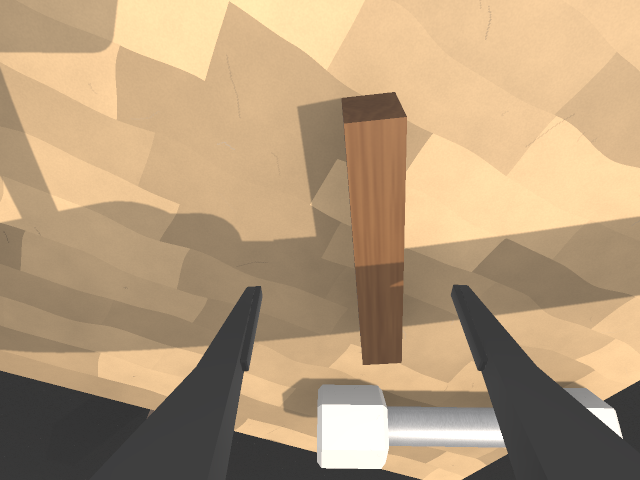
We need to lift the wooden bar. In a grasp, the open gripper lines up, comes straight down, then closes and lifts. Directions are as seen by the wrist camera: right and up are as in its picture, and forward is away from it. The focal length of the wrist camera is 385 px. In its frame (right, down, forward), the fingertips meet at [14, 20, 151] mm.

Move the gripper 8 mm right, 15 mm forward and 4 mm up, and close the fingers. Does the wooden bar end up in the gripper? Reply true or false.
false

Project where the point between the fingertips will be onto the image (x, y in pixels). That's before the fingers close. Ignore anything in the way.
[371, 276]
